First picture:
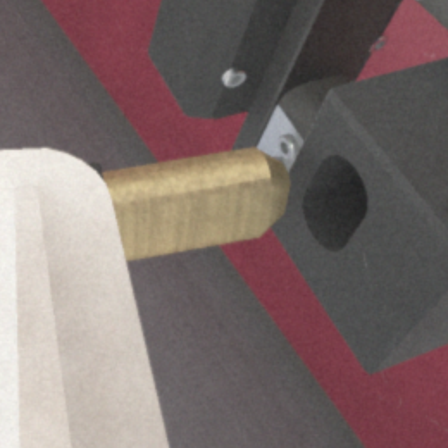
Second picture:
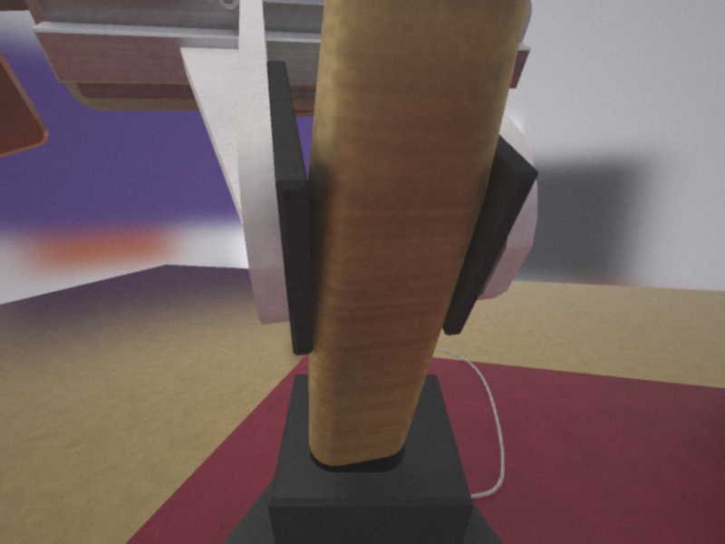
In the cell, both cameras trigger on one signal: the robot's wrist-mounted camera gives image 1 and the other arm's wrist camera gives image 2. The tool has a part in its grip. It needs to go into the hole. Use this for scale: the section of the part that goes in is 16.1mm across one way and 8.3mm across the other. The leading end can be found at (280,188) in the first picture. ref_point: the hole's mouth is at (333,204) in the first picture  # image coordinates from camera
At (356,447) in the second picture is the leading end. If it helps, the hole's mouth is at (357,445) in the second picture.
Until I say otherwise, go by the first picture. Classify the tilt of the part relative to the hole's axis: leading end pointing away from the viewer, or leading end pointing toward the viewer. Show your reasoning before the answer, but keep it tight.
If it were straight, the part would be seen about 59° from end-on
It's seen about 67° from end-on
Its back end leans 67 - 59 = 8° away from the viewer, so its leading end points toward the viewer
So: Toward
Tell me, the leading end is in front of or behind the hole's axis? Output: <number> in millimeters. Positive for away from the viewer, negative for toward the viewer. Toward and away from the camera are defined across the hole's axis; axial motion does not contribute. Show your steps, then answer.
The first picture: leading end at (280,188), hole at (333,204)
The second picture: leading end at (356,447), hole at (357,445)
Let g be the gap along the axis, d the offset away from the first picture's camera, and s the offset downward in the first picture
s ≈ -4.6 mm
In the first picture it looks 6.4 mm out along the axis: 0.83 g + 0.56 d + 0.01 s = 6.4
In the second picture it looks -0.1 mm across the axis (right is positive): 0.91 d + 0.42 s = -0.1
Solving: g = 6.4 mm, d = 2.0 mm
So: 2.0
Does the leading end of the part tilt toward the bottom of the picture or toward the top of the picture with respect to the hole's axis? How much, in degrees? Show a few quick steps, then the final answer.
Leading end at (280,188)
20 mm back along its center line: (155,210)
If it were straight, that would be at (165,223)
The difference has a component of 15.9 px toward the top of the picture
At about 6.84 px/mm, that's 15.9 / 6.84 = 2.3 mm
Its back end leans asin(2.3 / 20) = 7° that way, so its leading end points toward the bottom of the picture
So: 7° down
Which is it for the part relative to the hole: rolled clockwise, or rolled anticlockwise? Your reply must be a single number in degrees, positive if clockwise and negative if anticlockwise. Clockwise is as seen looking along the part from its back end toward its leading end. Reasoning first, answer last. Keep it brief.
Across its leading end, its midline runs from (273,177) to (287,199)
Matched to the hole, that would run from (273,175) to (286,201)
So it's rolled about 12° anticlockwise
So: -12
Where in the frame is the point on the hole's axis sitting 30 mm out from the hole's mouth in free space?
(159,259)
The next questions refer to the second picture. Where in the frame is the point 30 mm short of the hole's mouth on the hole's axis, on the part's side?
(359,317)
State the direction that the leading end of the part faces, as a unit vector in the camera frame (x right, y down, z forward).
[-0.08, 0.79, 0.61]
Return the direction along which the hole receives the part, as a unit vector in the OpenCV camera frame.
[-0.01, 0.88, 0.48]
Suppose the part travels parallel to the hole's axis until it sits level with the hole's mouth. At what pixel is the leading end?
(355,470)
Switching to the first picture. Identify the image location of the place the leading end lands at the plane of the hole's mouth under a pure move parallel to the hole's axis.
(315,177)
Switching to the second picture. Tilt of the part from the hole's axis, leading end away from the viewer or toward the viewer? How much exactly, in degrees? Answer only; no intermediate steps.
9° away
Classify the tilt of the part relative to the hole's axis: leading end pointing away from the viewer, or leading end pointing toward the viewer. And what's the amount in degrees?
9° away
